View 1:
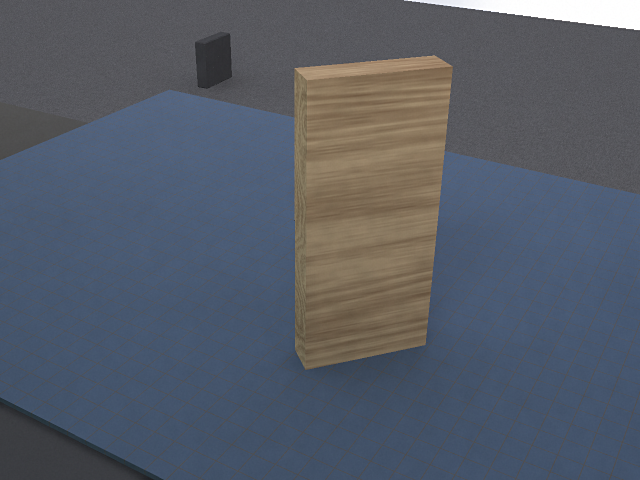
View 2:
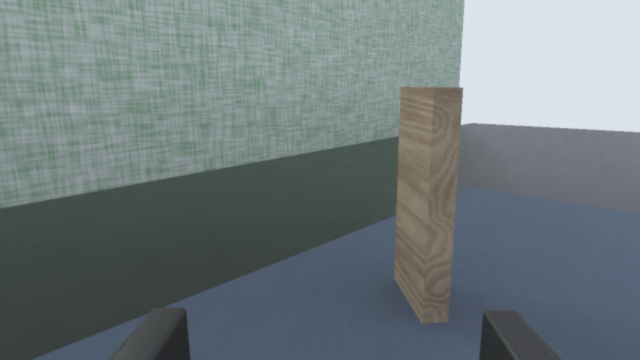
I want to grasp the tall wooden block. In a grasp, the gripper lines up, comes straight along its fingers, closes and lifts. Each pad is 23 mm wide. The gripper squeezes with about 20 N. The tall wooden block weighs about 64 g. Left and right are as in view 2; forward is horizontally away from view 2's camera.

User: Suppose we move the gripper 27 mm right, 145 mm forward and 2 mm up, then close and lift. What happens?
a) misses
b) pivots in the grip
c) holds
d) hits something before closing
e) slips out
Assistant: d

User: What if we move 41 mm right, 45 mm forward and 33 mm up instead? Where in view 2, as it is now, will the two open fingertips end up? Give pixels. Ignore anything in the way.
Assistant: [347, 183] and [562, 183]

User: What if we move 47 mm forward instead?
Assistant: [230, 272] and [429, 273]
